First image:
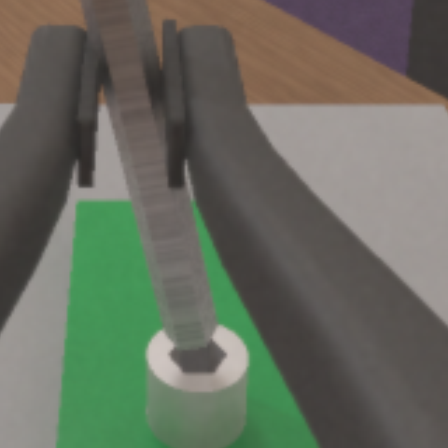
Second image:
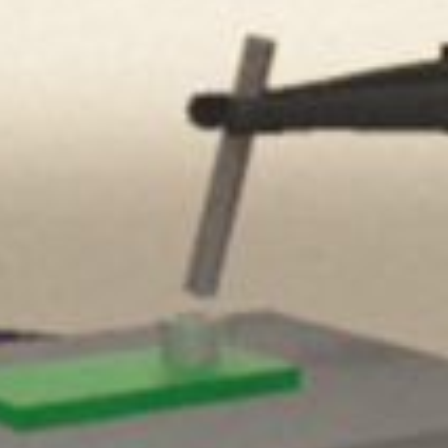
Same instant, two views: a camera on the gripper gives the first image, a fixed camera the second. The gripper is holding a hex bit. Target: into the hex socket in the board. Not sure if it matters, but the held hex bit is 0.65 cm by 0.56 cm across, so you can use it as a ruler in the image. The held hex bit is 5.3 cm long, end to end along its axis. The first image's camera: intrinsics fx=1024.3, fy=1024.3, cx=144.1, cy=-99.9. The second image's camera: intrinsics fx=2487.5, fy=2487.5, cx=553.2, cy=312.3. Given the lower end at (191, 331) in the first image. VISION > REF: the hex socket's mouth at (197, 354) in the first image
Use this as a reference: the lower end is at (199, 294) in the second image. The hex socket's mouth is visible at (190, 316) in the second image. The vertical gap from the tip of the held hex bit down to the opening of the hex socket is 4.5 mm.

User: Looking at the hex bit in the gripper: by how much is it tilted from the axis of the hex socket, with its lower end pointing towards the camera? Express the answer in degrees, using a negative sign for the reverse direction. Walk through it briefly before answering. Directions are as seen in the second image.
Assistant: If it were straight, the hex bit would be seen about 80° from end-on
It's seen about 75° from end-on
Its upper end leans 80 - 75 = 5° closer to the camera, so its lower end points farther from the camera
Final answer: -5
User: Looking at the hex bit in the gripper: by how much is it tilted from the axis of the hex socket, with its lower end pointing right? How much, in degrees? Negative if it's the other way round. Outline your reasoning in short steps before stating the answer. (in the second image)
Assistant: Lower end at (199, 294)
50 mm back along its center line: (258, 50)
If it were straight, that would be at (196, 39)
The difference has a component of 61.8 px right
At about 5.23 px/mm, that's 61.8 / 5.23 = 11.8 mm
Its upper end leans asin(11.8 / 50) = 14° that way, so its lower end points left
Final answer: -14
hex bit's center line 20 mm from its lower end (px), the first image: (161, 203)
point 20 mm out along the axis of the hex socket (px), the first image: (201, 210)
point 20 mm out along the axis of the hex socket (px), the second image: (189, 216)
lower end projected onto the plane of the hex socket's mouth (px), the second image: (199, 316)
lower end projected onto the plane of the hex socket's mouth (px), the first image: (191, 363)
